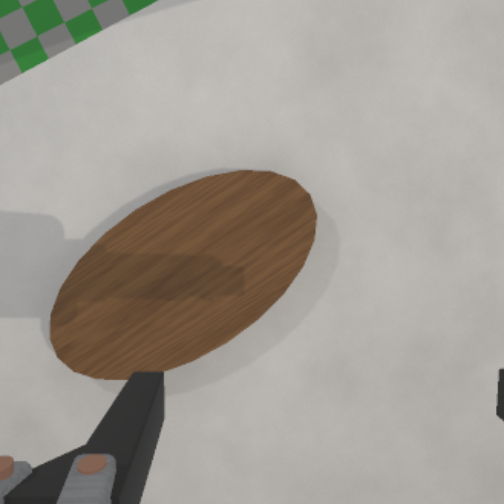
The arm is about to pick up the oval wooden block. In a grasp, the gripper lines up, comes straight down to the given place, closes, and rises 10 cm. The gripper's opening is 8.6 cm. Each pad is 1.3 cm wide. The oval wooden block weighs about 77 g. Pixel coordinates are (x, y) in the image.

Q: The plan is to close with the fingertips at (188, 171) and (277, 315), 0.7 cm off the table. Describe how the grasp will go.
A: It's held firmly, and lifts cleanly.
